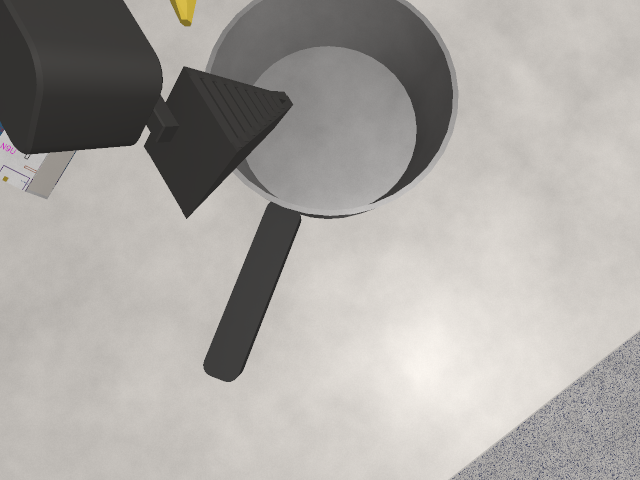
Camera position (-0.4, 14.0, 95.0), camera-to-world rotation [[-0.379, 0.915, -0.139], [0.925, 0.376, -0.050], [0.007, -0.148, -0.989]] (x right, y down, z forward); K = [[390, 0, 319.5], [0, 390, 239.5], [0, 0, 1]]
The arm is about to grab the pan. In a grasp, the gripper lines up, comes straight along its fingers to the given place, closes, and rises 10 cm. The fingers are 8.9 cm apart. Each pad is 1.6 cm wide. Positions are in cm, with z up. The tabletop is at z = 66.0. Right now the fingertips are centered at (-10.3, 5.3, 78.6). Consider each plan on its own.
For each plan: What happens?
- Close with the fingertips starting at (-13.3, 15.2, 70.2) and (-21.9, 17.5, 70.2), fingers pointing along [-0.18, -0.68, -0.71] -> A finger hits the pan on the way in.
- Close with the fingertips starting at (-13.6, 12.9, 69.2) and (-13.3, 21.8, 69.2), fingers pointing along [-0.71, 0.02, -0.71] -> It swings in the fingers, since they grip too far from its center of mass.
